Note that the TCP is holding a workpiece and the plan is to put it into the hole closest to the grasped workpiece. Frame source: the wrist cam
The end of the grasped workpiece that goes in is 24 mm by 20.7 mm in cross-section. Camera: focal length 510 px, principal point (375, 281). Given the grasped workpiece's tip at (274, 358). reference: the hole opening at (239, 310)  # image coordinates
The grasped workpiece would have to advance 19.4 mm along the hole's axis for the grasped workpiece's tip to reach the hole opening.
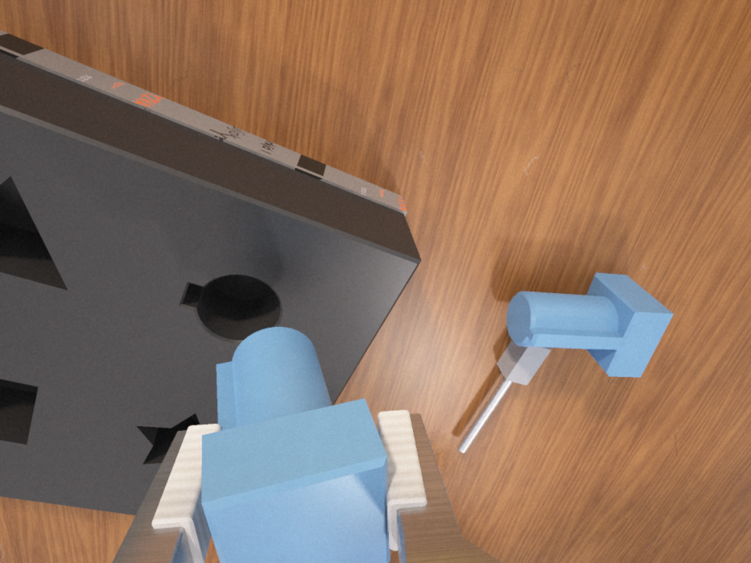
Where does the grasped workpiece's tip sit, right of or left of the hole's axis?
Right
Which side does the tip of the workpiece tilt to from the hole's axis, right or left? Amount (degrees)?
8.0 degrees left
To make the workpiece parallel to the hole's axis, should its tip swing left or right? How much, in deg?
8.0 degrees right
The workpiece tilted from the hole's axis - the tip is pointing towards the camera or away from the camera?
Away
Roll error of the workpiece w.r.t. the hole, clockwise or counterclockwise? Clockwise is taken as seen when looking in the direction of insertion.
Counterclockwise
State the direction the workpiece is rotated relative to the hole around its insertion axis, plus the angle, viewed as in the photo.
counterclockwise, 27.2°
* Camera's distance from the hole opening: 14.7 cm
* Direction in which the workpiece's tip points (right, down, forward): [-0.28, -0.48, 0.83]
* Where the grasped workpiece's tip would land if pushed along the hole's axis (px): (276, 312)
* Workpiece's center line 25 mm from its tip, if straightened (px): (269, 439)
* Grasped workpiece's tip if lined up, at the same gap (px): (231, 357)
